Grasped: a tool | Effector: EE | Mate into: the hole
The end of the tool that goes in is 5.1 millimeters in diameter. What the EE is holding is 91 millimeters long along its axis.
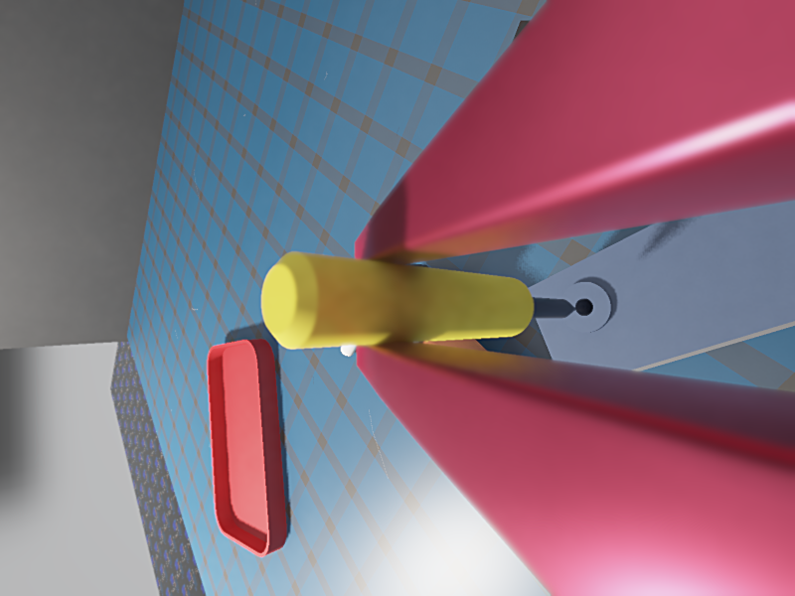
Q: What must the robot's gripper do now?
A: Move the tool 2 mm farther from the camera. Then guide it straight in.
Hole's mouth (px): (584, 307)
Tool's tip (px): (574, 309)
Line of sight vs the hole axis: 23 degrees
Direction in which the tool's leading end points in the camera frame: [0.72, 0.03, 0.69]
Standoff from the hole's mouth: 12 mm
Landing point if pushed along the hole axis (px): (591, 308)
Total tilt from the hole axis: 2 degrees
